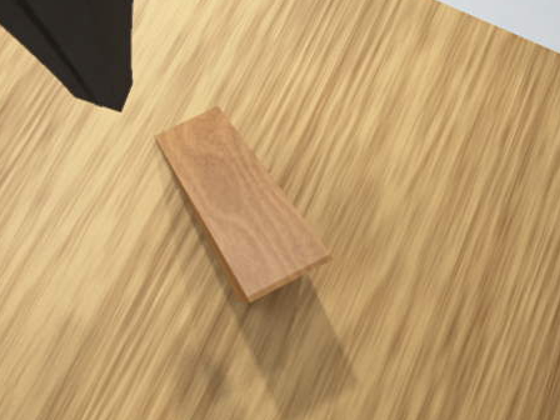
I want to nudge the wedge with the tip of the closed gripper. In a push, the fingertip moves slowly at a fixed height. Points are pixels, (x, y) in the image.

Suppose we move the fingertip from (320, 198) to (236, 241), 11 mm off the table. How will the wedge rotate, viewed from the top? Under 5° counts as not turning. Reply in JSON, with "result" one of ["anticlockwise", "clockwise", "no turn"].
{"result": "clockwise"}
